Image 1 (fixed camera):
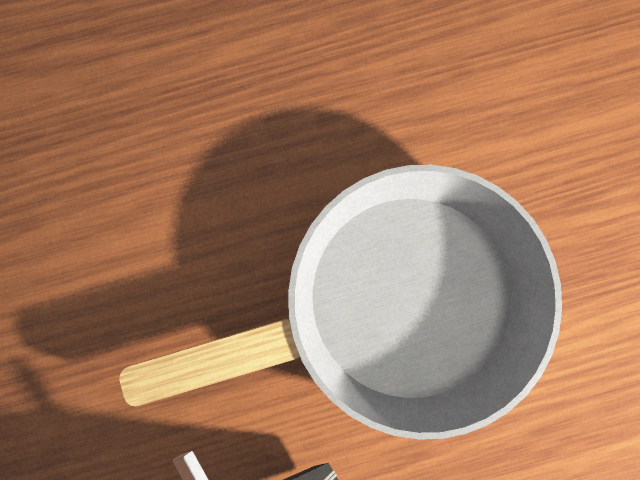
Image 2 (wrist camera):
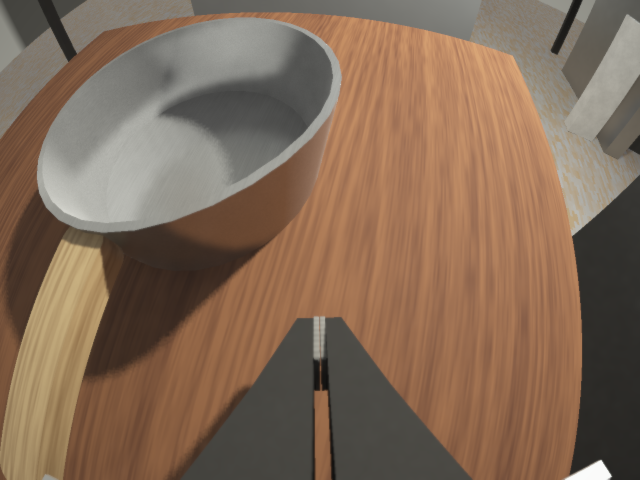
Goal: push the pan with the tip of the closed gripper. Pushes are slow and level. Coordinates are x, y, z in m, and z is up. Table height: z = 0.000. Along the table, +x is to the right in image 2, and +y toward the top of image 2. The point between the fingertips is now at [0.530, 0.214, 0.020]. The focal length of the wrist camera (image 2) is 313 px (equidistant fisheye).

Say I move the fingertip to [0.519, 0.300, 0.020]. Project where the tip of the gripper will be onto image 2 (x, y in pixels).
[296, 143]

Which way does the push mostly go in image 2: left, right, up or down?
up

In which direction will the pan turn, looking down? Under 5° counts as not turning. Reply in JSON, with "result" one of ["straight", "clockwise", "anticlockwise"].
{"result": "anticlockwise"}
